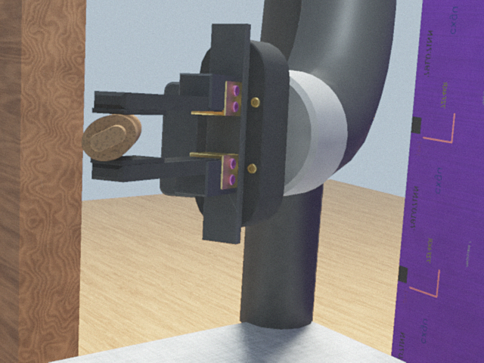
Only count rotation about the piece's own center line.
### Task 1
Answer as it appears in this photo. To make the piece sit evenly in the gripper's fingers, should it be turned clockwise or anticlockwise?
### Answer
Clockwise

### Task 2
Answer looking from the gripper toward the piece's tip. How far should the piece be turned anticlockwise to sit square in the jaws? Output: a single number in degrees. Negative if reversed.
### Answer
28
